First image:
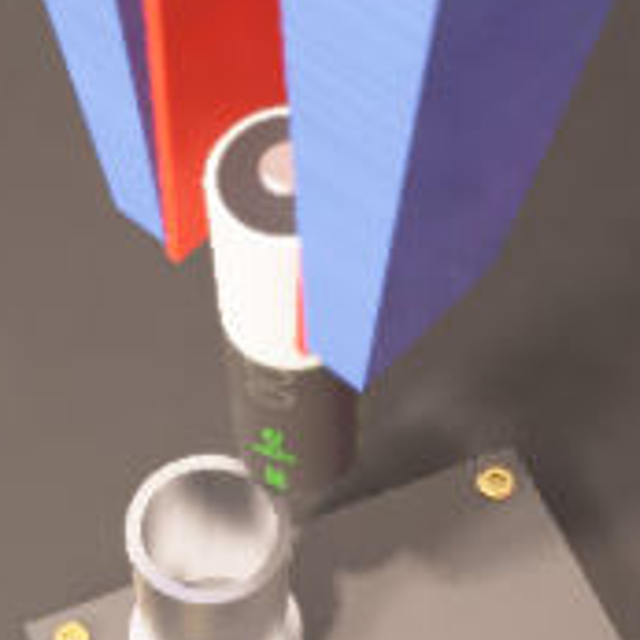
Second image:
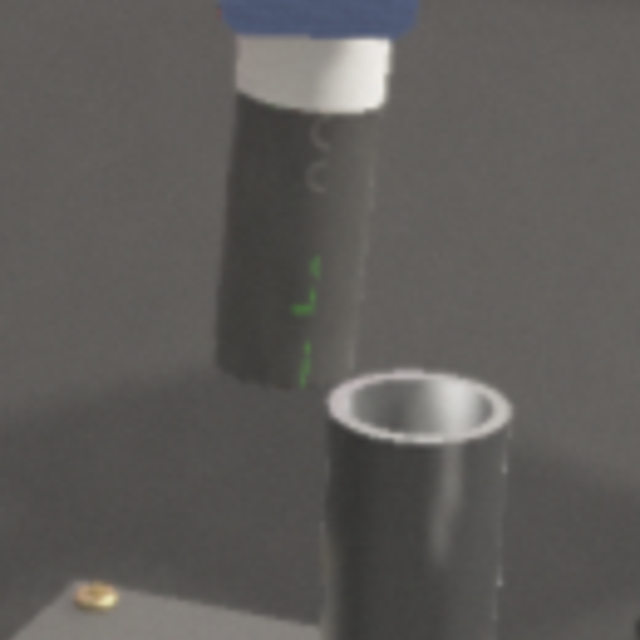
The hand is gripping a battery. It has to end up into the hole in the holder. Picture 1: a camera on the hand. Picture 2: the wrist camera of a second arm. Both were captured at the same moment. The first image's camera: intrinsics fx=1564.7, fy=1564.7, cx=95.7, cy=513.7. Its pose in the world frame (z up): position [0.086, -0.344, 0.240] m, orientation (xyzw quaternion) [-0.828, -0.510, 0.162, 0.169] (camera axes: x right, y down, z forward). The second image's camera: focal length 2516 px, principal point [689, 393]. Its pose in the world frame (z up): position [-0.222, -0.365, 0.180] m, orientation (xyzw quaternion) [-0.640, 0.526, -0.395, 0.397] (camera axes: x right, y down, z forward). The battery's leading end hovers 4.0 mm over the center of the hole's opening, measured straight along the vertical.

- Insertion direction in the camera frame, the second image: [-0.09, 0.92, 0.37]

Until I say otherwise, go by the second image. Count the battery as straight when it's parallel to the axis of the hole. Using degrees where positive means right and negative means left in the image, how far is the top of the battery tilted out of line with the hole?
4°

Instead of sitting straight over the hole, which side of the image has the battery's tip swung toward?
Left
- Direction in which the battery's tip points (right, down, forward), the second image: [-0.15, 0.92, 0.35]
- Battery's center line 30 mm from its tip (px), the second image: [310, 80]
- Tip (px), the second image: [282, 364]
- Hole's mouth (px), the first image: [208, 527]
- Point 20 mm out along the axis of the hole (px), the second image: [429, 222]
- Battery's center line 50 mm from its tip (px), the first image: [289, 173]
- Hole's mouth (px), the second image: [419, 406]
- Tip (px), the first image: [299, 436]

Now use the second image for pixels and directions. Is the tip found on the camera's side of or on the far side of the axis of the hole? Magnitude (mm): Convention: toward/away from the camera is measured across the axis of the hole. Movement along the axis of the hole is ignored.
Camera's side, 0.2 mm

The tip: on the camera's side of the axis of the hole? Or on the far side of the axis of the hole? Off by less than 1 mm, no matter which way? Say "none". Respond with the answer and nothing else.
none

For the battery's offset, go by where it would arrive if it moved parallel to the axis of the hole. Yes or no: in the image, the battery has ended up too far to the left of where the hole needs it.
Yes
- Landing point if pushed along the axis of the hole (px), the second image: [281, 401]
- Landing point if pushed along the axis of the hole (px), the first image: [299, 453]
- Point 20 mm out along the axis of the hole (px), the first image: [202, 442]
